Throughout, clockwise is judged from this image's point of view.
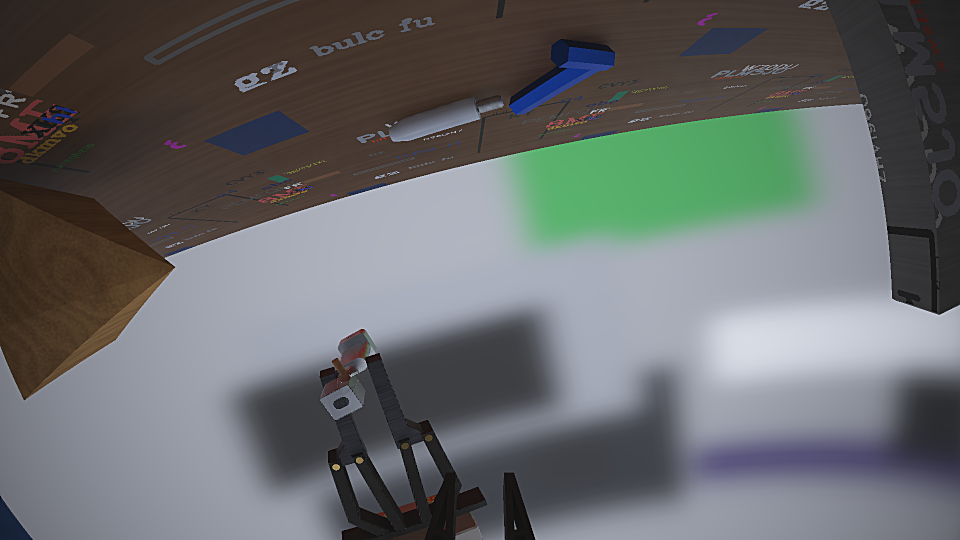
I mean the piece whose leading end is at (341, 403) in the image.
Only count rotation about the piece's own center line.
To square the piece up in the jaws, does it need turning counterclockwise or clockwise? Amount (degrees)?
Clockwise, 14.7°
